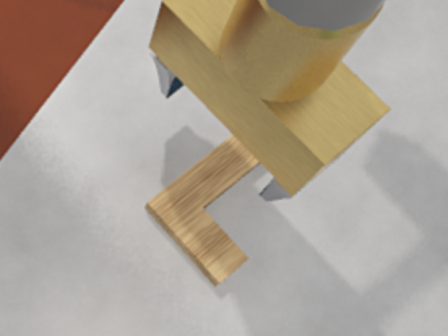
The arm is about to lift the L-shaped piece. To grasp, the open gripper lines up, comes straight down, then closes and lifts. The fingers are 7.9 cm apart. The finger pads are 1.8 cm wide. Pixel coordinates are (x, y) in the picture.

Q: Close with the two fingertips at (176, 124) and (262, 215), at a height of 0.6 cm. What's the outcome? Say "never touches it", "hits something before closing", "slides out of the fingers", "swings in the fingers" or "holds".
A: holds
